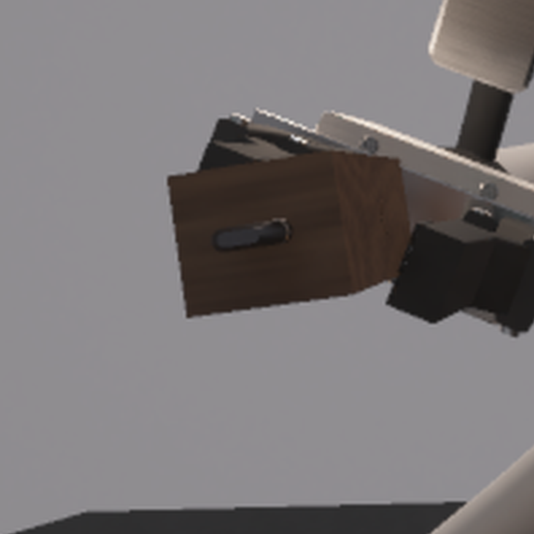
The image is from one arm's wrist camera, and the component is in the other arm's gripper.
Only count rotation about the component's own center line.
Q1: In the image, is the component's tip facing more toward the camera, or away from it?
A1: Toward
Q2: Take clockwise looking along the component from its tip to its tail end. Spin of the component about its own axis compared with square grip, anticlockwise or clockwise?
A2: Anticlockwise
